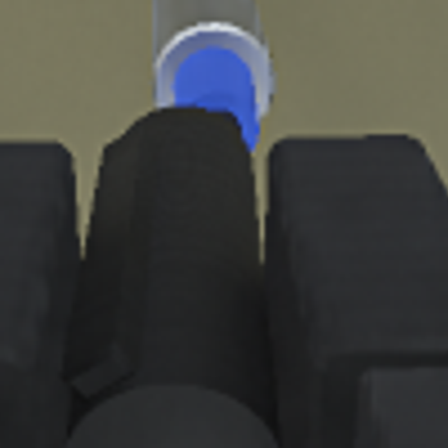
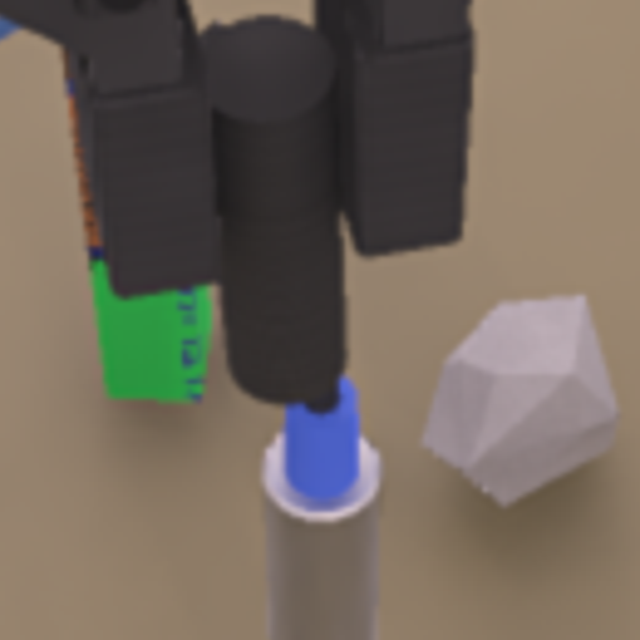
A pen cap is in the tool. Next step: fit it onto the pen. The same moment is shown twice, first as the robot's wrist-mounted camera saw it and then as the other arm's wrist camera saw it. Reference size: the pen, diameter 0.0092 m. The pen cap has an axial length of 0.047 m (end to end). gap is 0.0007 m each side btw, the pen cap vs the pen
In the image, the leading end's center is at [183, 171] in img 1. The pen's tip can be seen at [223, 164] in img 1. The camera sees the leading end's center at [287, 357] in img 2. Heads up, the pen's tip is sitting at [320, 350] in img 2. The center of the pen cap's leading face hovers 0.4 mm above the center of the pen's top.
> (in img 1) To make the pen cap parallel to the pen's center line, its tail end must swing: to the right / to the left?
Right
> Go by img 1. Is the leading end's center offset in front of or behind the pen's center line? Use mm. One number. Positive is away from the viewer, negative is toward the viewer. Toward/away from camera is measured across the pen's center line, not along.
0.2
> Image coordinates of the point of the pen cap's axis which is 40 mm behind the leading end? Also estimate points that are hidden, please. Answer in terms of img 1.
[174, 411]
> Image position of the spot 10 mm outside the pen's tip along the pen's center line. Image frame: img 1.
[229, 207]
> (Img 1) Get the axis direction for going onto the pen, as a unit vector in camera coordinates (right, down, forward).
[-0.05, -0.53, 0.85]
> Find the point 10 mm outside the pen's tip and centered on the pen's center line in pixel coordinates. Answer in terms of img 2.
[320, 294]
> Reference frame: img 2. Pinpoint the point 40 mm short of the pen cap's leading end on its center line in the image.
[268, 116]
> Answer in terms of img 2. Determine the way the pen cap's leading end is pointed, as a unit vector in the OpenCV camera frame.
[0.06, 0.53, 0.85]
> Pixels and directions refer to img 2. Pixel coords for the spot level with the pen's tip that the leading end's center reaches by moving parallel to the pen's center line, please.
[287, 359]
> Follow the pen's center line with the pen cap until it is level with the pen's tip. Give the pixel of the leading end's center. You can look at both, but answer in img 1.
[183, 170]
